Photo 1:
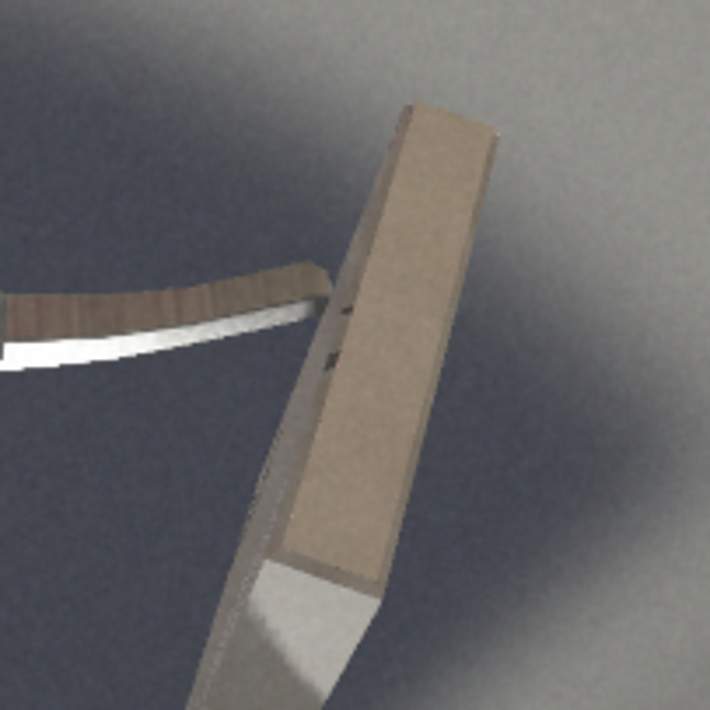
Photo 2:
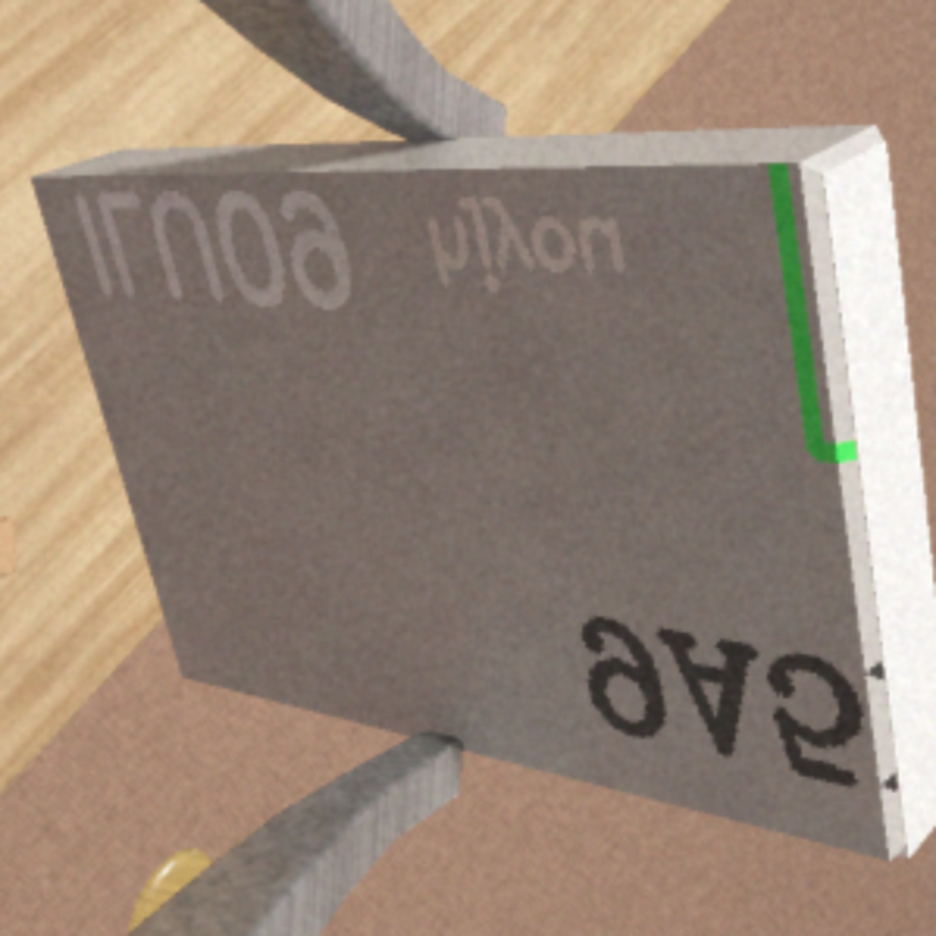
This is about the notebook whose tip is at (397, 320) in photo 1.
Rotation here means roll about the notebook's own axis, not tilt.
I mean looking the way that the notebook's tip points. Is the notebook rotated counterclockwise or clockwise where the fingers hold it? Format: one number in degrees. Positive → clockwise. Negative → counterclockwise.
-23
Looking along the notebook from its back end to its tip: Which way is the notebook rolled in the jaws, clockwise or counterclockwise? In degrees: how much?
23° counterclockwise
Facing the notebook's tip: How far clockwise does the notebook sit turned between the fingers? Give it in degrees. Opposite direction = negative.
23
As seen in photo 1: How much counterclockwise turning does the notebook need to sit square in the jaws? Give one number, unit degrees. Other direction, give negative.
23
